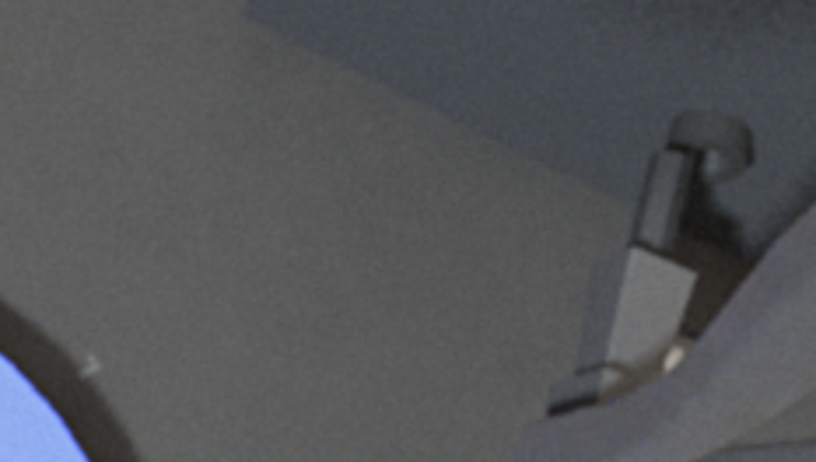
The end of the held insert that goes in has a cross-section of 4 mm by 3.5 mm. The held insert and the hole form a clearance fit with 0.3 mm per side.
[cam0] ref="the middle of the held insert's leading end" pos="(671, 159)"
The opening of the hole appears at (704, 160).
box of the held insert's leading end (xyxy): [651, 149, 692, 169]
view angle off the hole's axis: 61°
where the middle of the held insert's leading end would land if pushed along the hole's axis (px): (678, 131)
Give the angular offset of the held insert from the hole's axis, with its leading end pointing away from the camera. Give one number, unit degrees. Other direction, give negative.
-5
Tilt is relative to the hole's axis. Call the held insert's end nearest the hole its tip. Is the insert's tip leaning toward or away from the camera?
It's leaning toward the camera.
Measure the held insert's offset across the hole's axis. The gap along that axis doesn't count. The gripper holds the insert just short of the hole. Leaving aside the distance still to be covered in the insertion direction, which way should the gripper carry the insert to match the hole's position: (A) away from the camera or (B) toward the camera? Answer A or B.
A
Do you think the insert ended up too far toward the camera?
Yes
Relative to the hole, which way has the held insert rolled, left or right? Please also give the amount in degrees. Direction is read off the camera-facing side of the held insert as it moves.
Can't tell exactly from this view: somewhere between 17° left and 20° right. A closer look or another angle would help.
